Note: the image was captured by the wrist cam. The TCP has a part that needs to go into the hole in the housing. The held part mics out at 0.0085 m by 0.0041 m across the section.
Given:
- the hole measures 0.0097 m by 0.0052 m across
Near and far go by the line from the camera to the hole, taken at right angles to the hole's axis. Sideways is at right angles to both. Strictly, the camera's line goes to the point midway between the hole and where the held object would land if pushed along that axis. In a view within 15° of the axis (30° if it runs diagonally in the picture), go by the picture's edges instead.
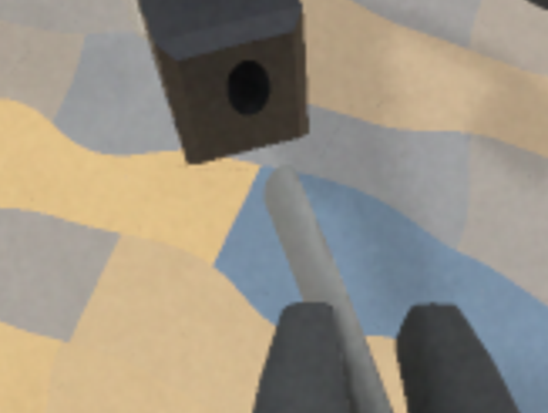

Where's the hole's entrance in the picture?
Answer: [248, 88]

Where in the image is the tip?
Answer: [279, 186]

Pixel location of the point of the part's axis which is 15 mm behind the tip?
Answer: [323, 293]

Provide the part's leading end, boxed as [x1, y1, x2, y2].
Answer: [263, 164, 296, 208]

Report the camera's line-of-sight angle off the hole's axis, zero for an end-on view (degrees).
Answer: 48.3

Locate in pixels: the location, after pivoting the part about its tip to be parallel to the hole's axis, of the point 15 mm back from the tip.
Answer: [318, 294]

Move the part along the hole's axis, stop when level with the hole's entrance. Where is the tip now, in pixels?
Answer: [257, 129]

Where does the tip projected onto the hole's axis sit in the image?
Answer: [272, 148]

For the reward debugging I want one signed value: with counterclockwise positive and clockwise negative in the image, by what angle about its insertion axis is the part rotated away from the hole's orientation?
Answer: -11.3°

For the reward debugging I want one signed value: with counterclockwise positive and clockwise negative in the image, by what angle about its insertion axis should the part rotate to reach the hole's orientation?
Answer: 11.3°

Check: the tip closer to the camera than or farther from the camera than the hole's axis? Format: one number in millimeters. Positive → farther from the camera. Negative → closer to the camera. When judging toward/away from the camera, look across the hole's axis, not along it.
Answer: 7.7

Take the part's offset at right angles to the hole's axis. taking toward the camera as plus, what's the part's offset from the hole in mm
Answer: -7.7 mm

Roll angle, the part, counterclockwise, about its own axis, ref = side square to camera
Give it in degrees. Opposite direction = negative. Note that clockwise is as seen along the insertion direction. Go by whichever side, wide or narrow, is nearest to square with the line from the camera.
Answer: -21.6
